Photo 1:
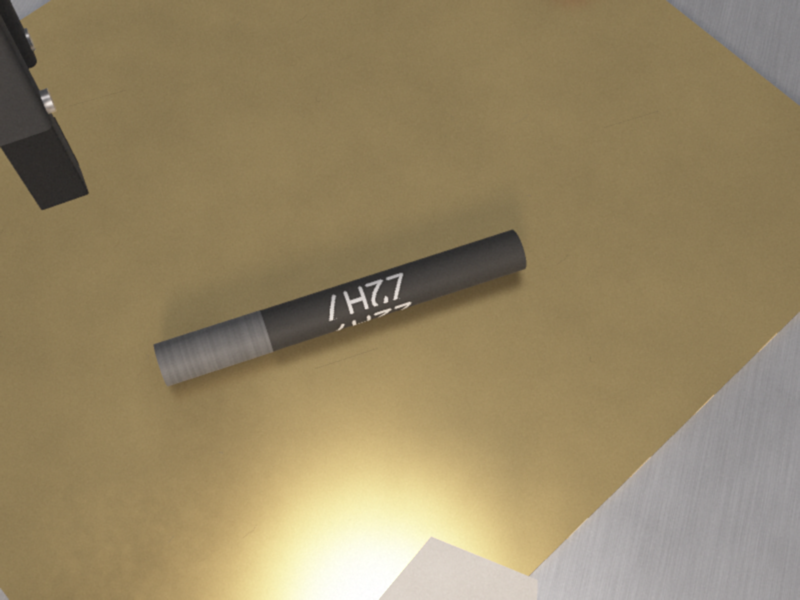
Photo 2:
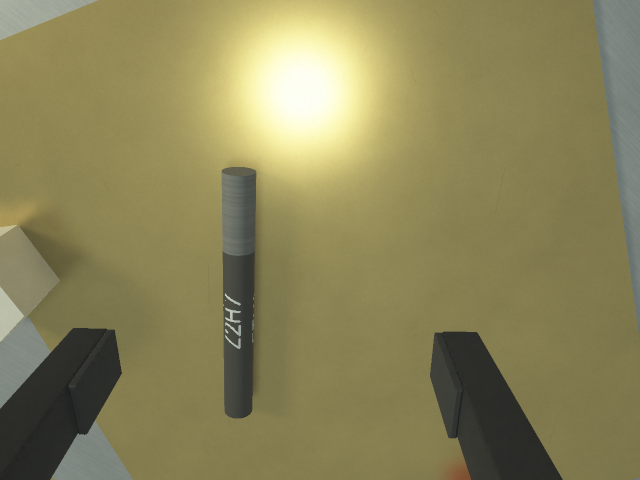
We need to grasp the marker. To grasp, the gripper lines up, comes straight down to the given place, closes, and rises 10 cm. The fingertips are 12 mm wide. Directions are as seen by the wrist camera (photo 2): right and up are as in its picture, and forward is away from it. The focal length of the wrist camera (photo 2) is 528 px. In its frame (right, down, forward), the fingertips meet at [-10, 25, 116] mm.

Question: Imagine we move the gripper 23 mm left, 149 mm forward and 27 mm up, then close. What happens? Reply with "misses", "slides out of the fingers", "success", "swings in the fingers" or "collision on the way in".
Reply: success

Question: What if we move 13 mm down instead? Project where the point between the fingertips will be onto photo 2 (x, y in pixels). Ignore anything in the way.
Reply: [275, 411]

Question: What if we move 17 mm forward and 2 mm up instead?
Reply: [279, 332]
